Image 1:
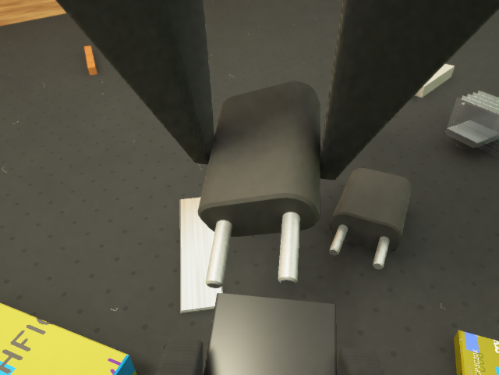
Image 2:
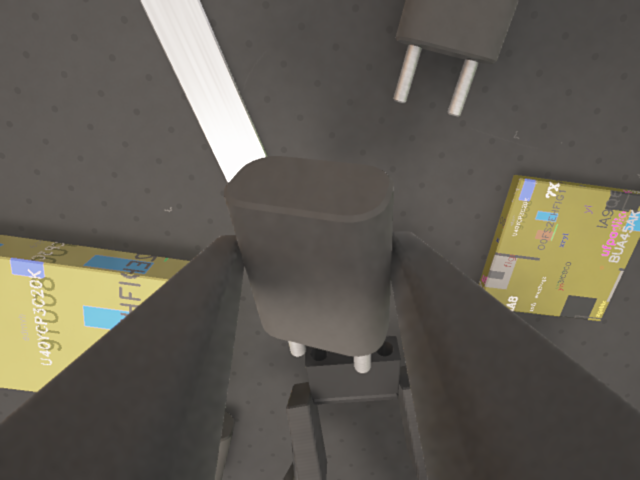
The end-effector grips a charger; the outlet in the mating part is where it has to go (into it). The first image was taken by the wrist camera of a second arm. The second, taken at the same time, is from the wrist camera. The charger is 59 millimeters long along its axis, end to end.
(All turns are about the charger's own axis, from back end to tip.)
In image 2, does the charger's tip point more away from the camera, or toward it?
Away
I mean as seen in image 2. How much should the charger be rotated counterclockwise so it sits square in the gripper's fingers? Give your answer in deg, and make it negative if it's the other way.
+20
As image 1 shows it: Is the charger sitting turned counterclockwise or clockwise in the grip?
Counterclockwise
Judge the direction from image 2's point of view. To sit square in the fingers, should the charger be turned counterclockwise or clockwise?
Counterclockwise
